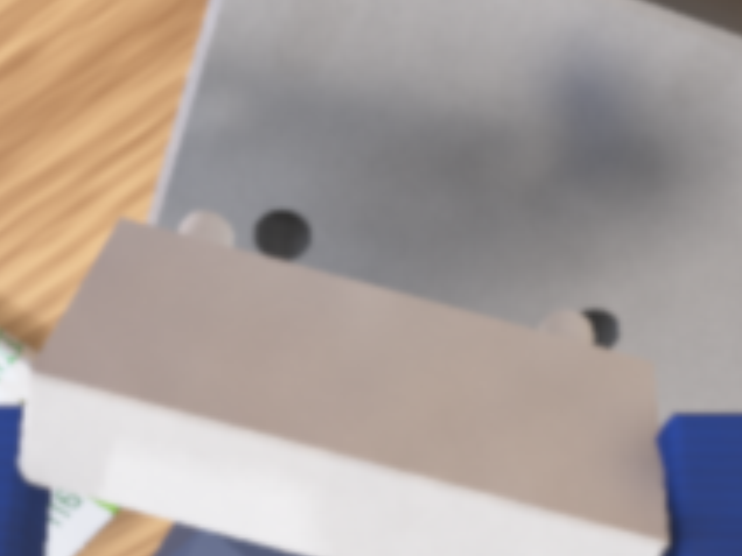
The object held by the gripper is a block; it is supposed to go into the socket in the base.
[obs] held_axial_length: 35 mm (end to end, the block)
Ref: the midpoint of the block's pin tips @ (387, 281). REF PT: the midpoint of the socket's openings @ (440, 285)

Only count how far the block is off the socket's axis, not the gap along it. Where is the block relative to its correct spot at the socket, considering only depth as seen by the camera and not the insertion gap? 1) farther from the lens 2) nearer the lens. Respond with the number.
2
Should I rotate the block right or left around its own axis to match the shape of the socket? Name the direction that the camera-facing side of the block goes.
Right
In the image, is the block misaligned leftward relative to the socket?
Yes
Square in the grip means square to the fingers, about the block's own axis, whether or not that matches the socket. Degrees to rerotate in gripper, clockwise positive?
-12°
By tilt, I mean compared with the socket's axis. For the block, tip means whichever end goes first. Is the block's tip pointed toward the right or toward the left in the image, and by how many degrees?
Toward the right, 7°
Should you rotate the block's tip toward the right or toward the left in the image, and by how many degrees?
Toward the left, 7°
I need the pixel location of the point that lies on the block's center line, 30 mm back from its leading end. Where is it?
(344, 472)
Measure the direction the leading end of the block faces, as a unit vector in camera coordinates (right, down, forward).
[0.13, -0.59, 0.80]
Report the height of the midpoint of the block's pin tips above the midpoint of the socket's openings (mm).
13 mm
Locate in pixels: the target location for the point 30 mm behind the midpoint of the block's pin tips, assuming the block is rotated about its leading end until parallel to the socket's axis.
(393, 471)
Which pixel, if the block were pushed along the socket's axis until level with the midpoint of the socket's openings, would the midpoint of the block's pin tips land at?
(385, 220)
